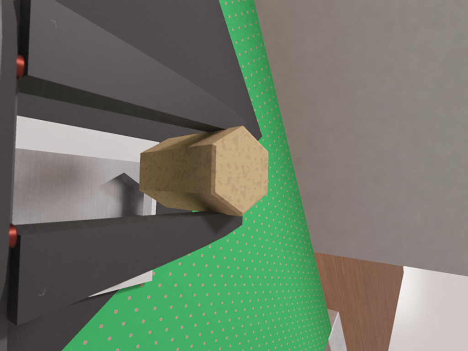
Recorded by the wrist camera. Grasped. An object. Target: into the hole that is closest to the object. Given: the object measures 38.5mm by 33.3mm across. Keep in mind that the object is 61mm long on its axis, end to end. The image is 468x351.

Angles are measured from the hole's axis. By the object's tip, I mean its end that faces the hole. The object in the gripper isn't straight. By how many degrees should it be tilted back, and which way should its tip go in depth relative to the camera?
10°, tip toward the camera
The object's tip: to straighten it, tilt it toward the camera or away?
Toward, by 10°.
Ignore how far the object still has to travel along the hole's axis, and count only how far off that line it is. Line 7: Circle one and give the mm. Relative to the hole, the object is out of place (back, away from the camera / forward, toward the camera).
Forward, toward the camera, 7.8 mm
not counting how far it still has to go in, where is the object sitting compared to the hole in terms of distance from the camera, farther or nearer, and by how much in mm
nearer, 7.8 mm
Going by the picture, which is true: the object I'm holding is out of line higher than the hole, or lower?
higher
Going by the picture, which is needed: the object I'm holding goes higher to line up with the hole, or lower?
lower
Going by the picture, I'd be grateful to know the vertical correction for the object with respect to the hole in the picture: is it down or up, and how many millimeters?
Down, 19.0 mm
